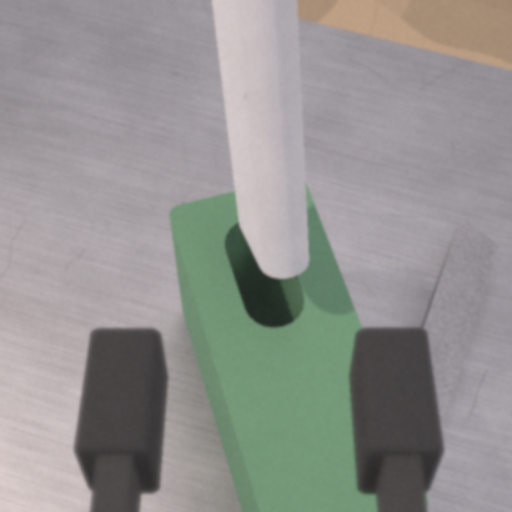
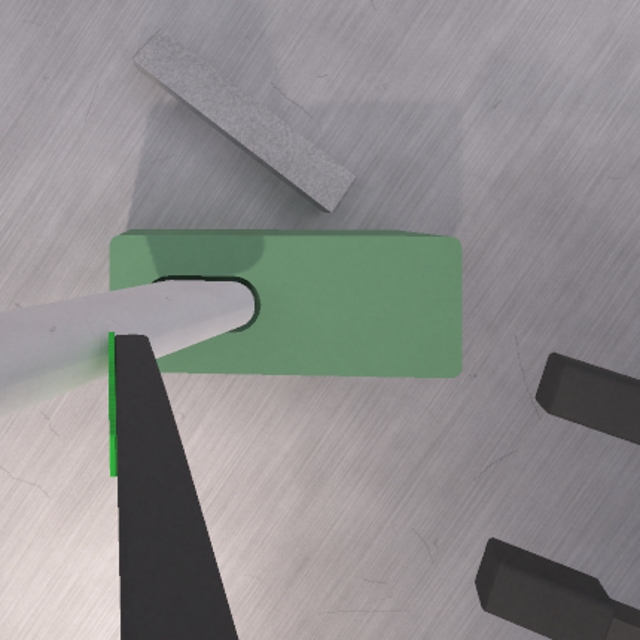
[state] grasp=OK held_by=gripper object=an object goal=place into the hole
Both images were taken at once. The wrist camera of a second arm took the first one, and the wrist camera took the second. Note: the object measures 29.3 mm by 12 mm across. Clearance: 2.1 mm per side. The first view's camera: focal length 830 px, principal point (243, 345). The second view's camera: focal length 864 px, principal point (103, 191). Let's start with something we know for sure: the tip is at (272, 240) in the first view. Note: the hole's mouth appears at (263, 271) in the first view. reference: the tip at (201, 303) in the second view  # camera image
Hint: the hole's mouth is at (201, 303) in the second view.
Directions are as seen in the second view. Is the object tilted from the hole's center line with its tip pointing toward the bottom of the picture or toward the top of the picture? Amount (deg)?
0°
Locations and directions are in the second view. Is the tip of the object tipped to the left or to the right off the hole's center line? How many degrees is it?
22° right
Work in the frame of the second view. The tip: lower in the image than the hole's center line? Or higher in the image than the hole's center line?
Higher
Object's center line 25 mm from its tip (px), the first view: (265, 154)
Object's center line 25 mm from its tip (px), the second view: (164, 313)
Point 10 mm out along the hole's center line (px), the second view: (201, 308)
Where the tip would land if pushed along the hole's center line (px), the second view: (200, 297)
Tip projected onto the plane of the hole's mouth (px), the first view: (270, 269)
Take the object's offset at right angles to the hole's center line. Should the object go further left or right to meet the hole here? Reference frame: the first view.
left
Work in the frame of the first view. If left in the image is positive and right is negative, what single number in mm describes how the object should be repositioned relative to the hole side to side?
+1.7 mm
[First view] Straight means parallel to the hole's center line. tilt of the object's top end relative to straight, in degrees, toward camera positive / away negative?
-20°
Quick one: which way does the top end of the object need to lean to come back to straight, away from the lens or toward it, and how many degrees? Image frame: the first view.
Toward the lens, 20°
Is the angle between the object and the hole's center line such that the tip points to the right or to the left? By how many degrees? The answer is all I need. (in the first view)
7° right
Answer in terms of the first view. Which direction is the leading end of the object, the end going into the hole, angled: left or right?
right
